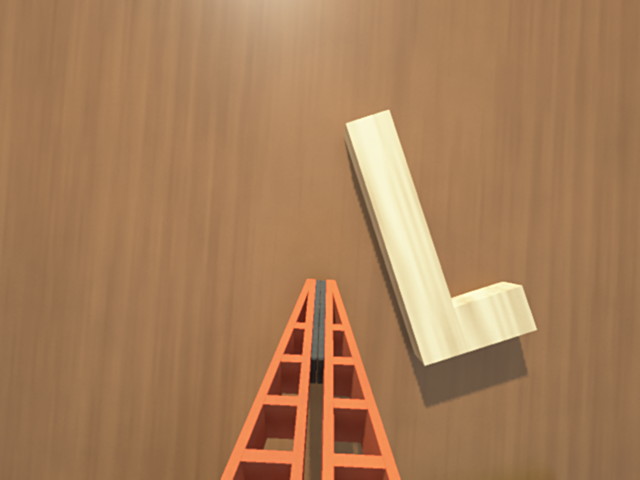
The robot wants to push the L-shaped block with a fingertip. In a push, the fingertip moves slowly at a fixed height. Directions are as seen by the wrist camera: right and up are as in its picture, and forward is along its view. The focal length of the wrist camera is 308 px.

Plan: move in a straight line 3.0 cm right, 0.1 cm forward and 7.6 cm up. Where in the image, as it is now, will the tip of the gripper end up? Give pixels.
(386, 125)

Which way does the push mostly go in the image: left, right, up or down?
up

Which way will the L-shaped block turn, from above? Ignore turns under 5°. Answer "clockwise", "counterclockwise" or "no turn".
clockwise
